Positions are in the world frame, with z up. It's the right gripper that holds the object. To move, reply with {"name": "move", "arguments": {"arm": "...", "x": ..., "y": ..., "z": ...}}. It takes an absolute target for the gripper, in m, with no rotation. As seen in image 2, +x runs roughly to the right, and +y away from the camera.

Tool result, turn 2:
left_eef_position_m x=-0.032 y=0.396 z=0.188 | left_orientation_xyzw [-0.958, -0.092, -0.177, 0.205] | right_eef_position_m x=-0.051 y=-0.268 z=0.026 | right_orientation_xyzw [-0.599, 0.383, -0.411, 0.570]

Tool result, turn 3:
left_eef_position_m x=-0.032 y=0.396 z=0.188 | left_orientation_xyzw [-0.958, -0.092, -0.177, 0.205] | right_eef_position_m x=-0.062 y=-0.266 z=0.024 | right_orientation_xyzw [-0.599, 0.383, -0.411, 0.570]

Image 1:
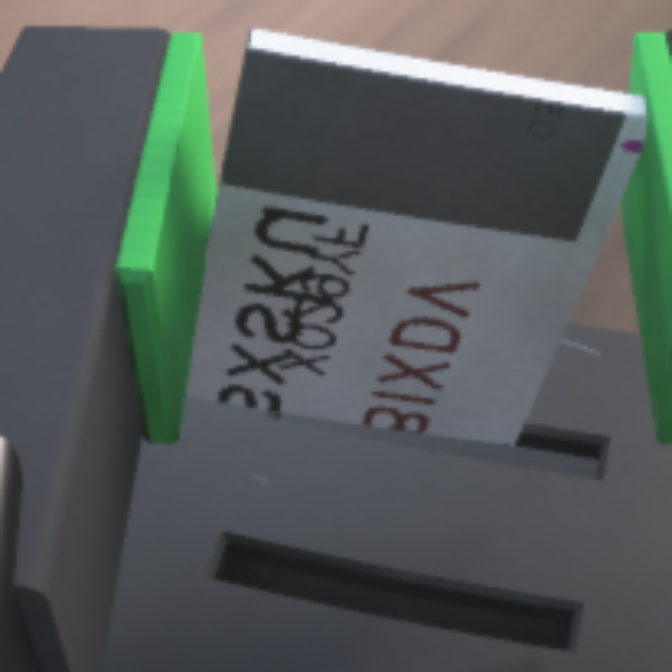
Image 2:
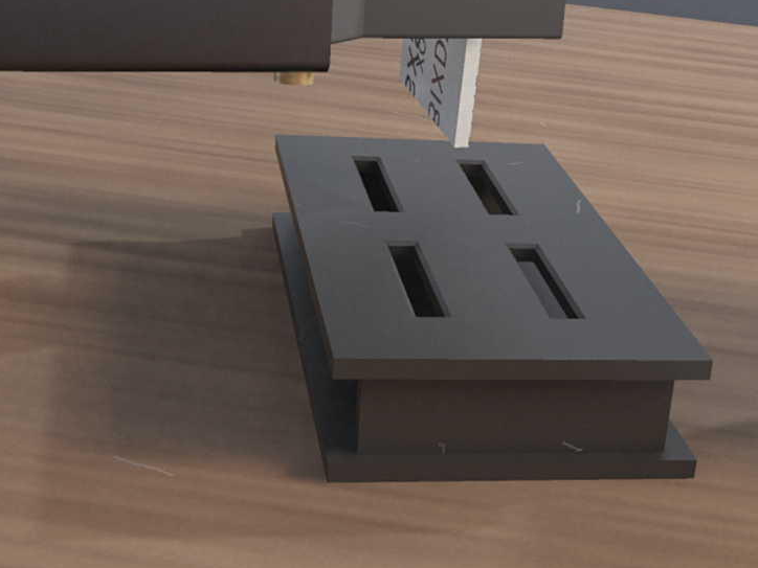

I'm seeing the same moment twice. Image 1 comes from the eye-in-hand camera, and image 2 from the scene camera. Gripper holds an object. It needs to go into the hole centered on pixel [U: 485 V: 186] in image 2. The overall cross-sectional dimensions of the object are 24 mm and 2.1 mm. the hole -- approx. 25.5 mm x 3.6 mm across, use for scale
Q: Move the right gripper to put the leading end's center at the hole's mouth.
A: {"name": "move", "arguments": {"arm": "right", "x": -0.053, "y": -0.270, "z": 0.015}}
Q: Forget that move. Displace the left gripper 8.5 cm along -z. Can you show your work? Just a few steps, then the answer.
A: Now at x=-0.032 y=0.396 z=0.188
Move by x=0.000 y=0.000 z=-0.085
x: -0.032 + 0.000 = -0.032
y: 0.396 + 0.000 = 0.396
z: 0.188 - 0.085 = 0.103
Final answer: {"name": "move", "arguments": {"arm": "left", "x": -0.032, "y": 0.396, "z": 0.103}}
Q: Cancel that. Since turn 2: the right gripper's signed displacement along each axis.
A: x=-0.011 y=0.002 z=-0.002
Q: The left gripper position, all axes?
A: x=-0.032 y=0.396 z=0.188
